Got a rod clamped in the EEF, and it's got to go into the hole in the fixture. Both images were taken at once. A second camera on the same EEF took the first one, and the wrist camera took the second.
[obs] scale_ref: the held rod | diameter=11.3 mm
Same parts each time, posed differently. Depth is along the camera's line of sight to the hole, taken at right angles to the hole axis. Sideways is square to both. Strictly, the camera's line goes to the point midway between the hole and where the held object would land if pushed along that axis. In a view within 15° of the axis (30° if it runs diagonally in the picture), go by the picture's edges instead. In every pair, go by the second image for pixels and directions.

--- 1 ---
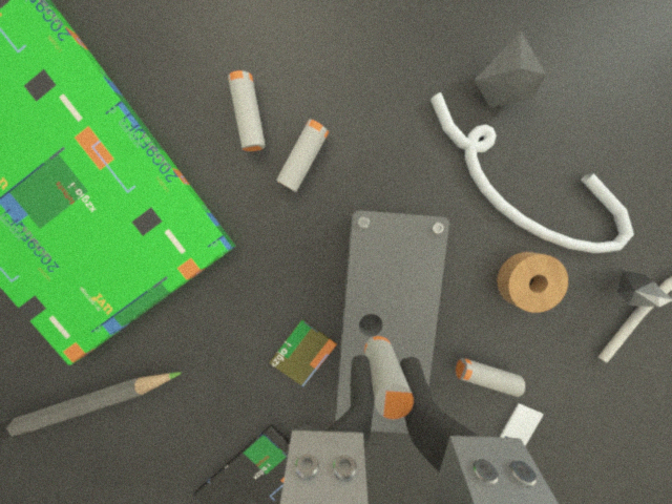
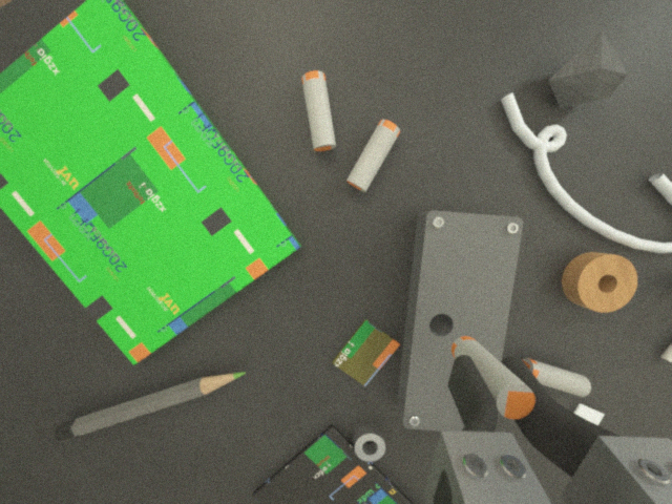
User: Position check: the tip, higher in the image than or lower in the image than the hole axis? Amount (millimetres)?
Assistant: 0 mm
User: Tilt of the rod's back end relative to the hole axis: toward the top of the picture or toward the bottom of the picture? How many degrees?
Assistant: 0°
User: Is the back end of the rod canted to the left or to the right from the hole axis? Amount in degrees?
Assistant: 0°
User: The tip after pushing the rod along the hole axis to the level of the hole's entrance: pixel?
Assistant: [441, 325]
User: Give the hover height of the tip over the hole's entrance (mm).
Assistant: 27 mm

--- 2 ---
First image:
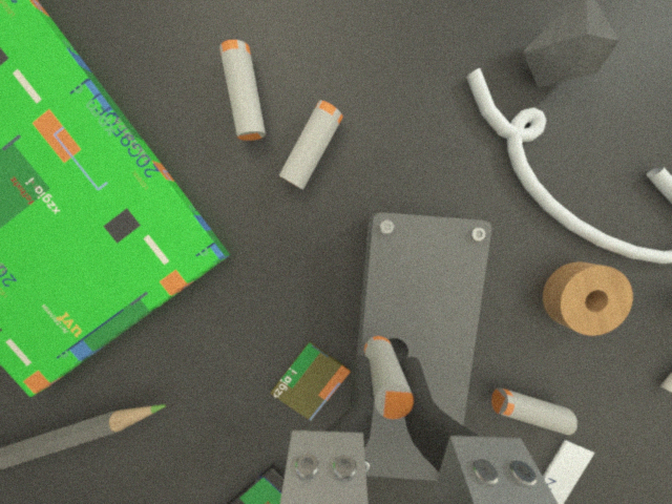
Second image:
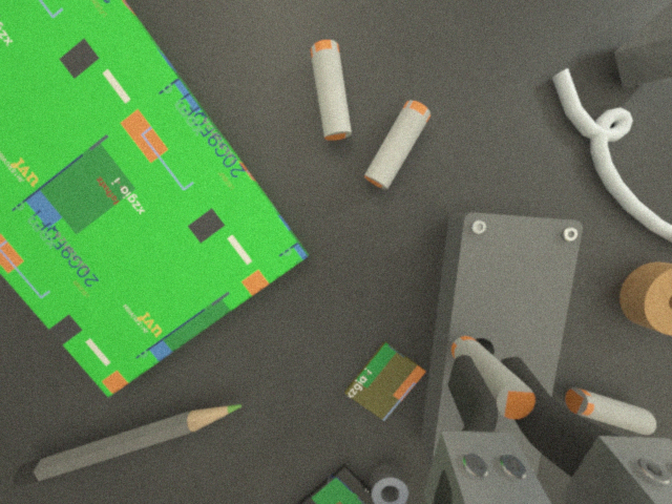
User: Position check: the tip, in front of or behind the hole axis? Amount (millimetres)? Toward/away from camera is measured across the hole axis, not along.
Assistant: In front, 6 mm
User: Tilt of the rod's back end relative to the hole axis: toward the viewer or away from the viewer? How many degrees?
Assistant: 0°
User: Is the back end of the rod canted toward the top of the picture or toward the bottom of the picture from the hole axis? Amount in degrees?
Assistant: 0°
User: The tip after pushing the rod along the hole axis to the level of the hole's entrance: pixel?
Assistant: [463, 348]
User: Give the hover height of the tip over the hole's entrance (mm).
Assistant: 1 mm

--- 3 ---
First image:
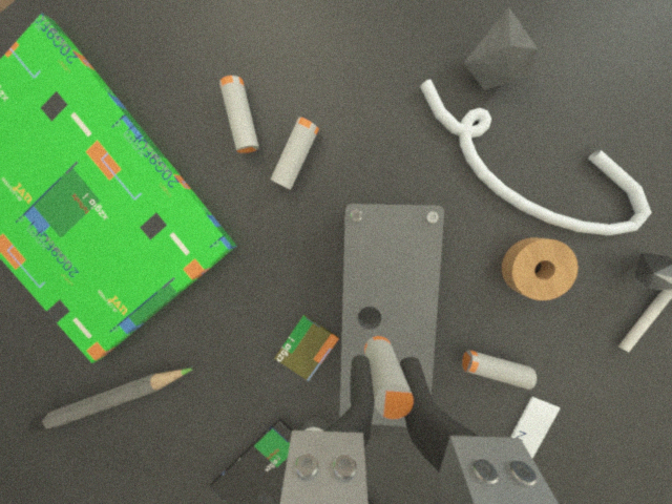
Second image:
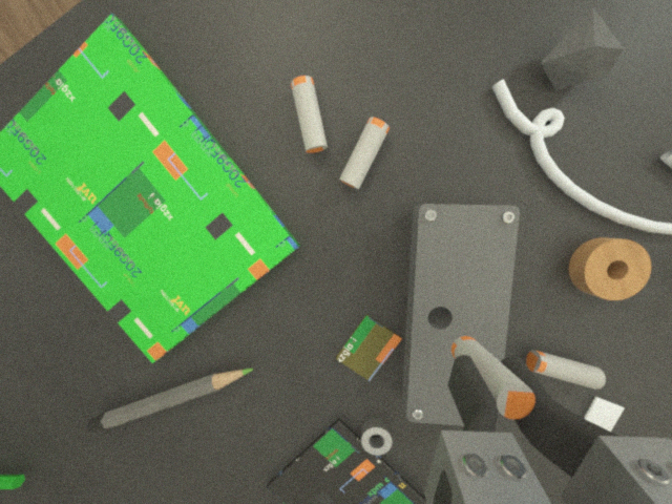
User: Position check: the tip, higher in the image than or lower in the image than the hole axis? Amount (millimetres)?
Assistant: Lower, 4 mm
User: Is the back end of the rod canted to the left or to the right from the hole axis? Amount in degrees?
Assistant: Right, 4°
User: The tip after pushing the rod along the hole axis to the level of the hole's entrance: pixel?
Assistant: [445, 325]
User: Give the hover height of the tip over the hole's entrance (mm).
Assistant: 27 mm
